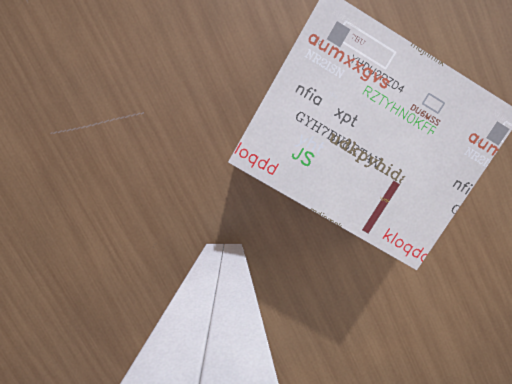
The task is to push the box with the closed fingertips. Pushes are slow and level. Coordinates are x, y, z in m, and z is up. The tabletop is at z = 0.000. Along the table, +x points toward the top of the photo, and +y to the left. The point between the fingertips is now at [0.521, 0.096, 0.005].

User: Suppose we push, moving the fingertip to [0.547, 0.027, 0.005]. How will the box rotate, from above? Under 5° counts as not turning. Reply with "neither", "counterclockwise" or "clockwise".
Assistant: counterclockwise

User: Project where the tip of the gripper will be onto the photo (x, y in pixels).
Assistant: [403, 185]

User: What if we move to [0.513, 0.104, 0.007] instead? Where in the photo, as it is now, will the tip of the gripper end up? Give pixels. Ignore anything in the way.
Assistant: [204, 269]

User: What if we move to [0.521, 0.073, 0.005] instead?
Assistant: [282, 248]
